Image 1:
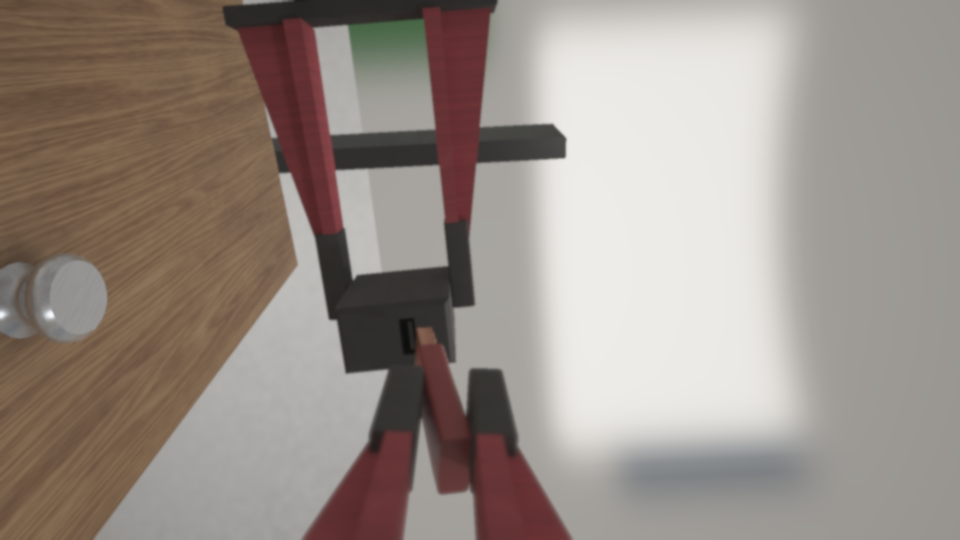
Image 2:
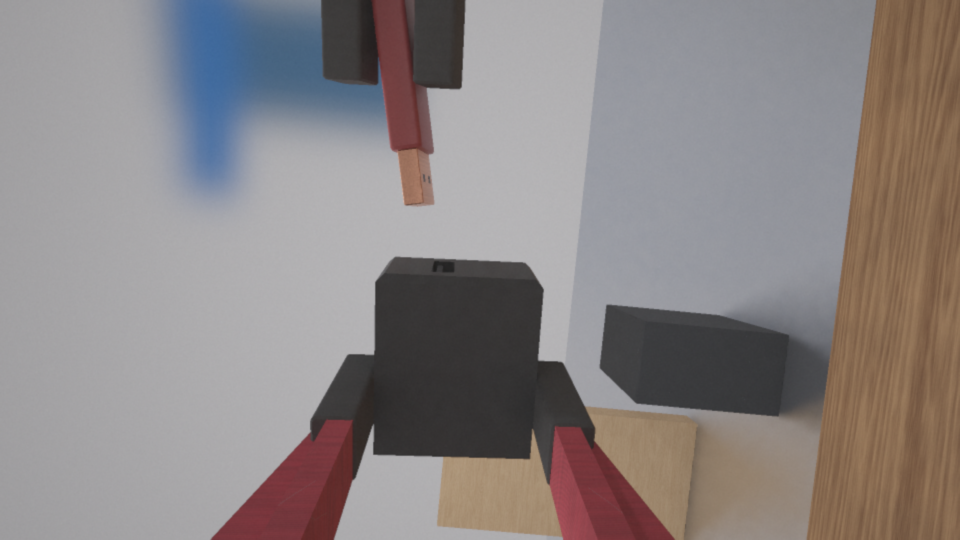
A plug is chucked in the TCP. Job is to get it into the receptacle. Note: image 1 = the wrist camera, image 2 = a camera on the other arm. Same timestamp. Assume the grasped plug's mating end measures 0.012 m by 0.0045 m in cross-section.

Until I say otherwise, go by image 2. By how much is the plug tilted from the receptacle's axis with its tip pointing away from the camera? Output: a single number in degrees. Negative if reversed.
-8
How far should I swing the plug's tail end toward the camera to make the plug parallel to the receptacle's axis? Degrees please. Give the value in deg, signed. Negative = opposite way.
8
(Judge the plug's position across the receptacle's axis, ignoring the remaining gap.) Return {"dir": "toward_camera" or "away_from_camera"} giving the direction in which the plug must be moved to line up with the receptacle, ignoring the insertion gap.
{"dir": "away_from_camera"}
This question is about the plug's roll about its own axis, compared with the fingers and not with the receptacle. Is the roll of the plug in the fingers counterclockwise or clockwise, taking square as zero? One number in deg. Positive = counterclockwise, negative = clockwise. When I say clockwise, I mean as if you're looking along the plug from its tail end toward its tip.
-1
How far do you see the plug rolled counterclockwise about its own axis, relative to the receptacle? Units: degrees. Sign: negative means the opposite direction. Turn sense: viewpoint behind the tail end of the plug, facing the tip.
-9
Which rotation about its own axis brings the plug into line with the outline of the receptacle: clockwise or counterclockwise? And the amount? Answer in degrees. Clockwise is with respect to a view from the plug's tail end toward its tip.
counterclockwise, 9°
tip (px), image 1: (423,345)
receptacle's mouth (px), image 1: (408,336)
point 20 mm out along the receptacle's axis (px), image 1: (403,362)
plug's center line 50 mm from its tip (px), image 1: (453,461)
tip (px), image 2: (420,205)
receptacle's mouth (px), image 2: (443,266)
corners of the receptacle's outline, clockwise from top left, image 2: (434,261), (454,261), (454,272), (431,271)
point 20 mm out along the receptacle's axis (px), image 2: (446,182)
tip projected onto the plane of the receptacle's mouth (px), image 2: (418,267)
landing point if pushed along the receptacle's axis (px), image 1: (425,327)
